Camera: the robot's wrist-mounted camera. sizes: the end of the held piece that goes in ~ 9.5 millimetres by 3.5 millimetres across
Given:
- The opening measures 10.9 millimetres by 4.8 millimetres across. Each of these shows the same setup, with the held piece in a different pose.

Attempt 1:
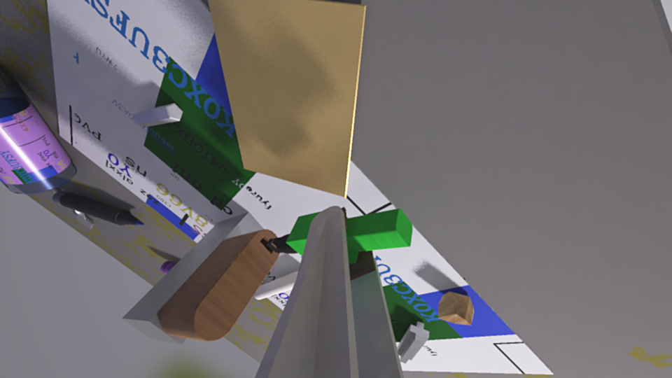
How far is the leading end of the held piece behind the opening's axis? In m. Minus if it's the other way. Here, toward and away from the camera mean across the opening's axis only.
-0.004
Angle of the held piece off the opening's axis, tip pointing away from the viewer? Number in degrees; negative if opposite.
+1
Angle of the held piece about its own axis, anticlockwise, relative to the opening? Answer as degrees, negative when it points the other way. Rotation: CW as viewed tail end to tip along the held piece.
+9

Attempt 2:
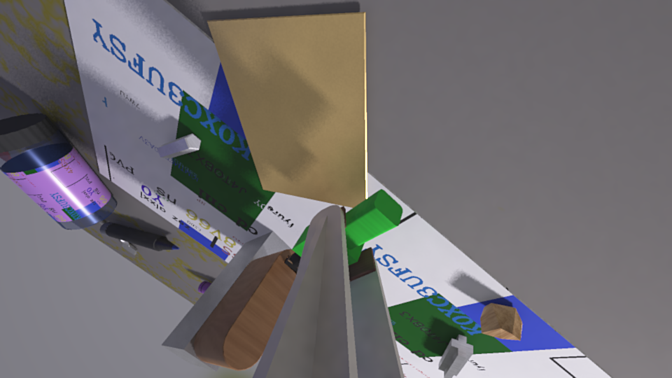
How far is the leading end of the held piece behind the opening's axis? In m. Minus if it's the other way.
-0.002
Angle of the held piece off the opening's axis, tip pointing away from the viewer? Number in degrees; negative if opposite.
+7
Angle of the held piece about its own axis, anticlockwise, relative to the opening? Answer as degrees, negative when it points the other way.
0

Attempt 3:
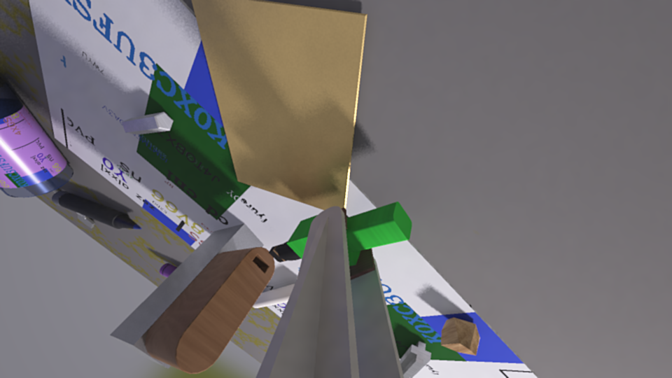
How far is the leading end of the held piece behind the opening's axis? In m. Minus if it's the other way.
+0.004
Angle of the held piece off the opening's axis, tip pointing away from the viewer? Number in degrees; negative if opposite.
+1
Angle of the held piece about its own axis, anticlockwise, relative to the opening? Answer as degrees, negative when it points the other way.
+1

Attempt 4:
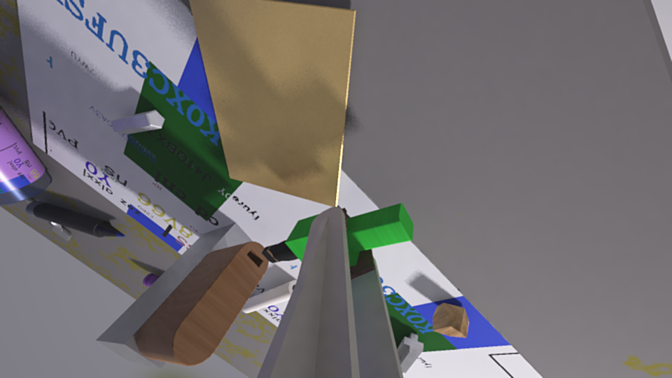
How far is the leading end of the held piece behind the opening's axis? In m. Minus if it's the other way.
0.000
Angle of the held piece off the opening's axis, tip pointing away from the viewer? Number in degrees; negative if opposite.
-2
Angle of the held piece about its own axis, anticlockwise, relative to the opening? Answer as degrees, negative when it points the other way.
0

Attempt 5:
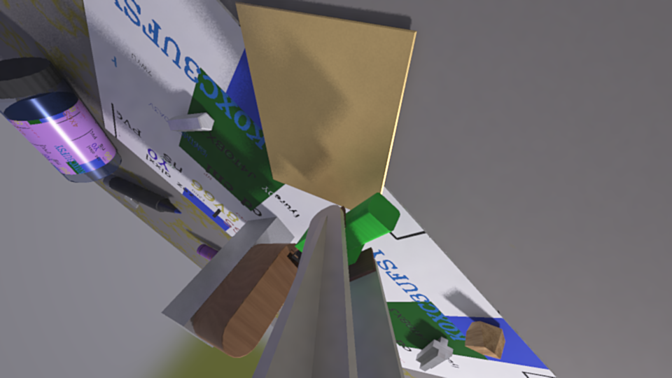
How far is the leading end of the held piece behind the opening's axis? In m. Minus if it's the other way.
+0.002
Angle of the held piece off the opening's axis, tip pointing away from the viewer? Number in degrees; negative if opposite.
+17
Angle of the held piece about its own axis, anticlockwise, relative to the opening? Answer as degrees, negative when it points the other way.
-1

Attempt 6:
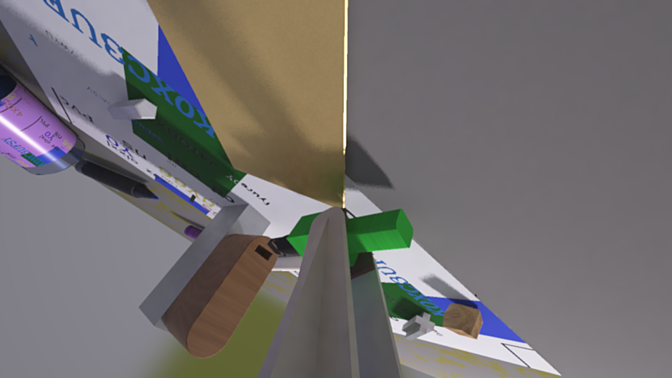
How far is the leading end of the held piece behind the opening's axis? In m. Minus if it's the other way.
+0.002
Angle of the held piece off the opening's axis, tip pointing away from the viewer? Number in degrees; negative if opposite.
-4
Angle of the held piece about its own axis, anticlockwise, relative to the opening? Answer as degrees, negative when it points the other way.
-9

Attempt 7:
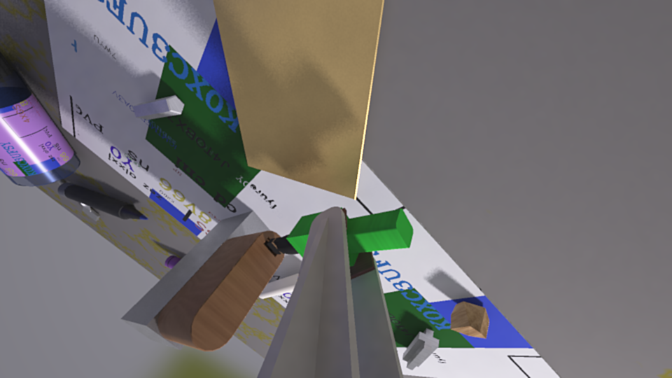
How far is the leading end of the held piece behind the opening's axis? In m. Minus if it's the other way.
0.000
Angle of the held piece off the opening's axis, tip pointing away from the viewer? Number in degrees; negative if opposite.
0
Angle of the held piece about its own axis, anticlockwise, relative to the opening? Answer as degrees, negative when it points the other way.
0

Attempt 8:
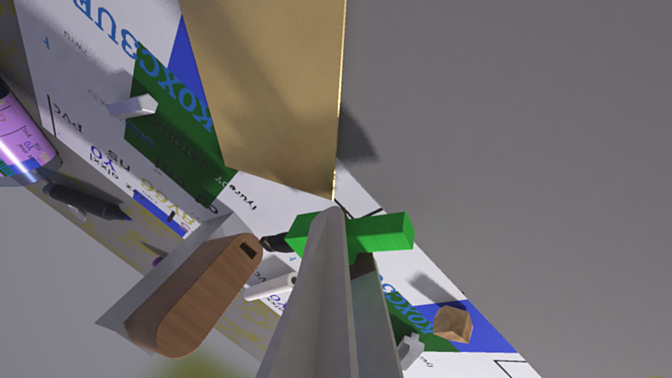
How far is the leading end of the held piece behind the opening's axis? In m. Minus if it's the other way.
+0.004
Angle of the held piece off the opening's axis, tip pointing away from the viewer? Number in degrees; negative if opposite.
-7
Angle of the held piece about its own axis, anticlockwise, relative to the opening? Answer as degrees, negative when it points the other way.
+5
